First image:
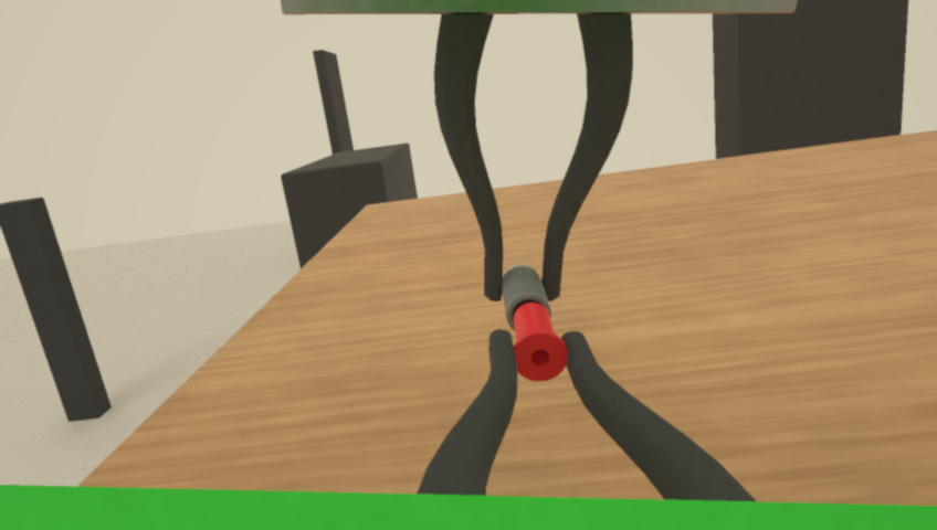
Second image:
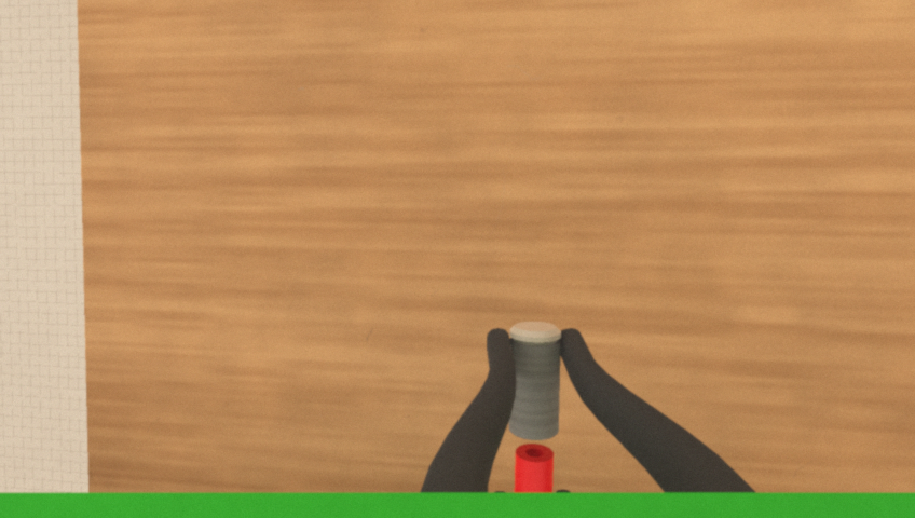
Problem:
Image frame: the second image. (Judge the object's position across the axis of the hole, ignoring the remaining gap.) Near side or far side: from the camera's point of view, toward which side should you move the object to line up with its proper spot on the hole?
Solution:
Far side
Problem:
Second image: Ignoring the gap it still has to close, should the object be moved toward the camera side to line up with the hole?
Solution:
No
